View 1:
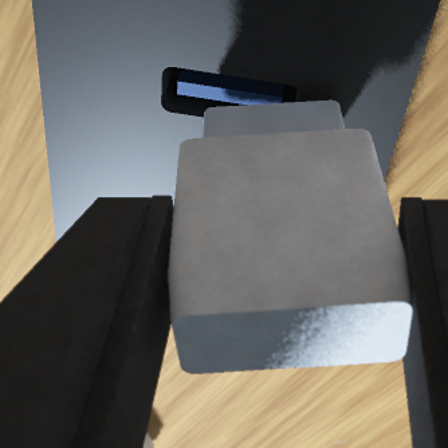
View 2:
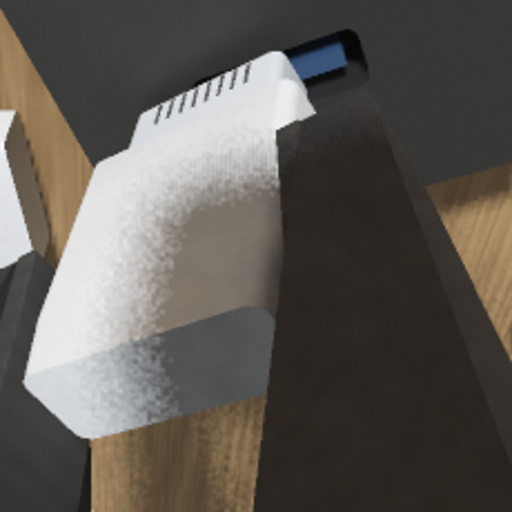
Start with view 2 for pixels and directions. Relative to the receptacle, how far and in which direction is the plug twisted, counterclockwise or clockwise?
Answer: It's twisted 10° counterclockwise.

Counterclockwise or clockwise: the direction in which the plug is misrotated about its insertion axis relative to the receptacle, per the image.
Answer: counterclockwise

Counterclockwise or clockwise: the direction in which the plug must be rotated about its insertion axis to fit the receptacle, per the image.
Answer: clockwise

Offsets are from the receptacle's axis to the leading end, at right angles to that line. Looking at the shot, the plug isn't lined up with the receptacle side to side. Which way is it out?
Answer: Left

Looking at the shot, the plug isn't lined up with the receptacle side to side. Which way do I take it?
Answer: Right

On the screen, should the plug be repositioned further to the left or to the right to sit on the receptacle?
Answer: It should be repositioned further to the right.

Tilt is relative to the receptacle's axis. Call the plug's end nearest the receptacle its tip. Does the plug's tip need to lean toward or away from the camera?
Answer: It needs to lean away from the camera.

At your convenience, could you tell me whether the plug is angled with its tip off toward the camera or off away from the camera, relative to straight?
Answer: Toward

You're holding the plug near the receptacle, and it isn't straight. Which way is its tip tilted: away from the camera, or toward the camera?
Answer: toward

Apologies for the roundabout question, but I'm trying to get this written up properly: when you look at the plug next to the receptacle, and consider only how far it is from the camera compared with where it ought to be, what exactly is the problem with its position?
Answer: It's too far from the camera

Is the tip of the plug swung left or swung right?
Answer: It's swung right.
